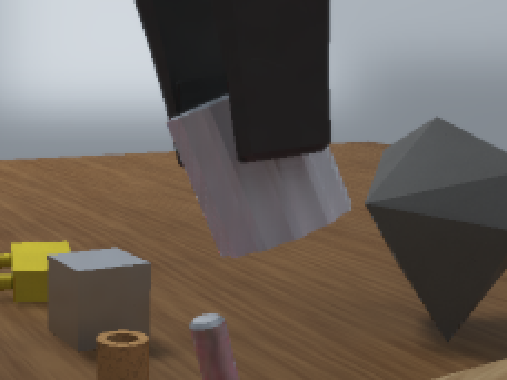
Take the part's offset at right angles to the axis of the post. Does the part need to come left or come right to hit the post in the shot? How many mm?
Left, 14.3 mm
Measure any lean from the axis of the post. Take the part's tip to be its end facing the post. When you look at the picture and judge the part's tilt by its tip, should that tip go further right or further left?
The tip should go further left.
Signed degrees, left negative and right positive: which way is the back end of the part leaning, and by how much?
-9°
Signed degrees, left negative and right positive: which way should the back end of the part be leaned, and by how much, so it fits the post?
+9°
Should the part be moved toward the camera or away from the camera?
toward the camera
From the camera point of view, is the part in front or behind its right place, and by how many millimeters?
Behind, 25.6 mm
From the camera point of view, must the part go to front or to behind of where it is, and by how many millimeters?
To front, 25.6 mm
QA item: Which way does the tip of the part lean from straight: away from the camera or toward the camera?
The tip leans 4° toward the camera.
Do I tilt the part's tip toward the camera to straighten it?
No.
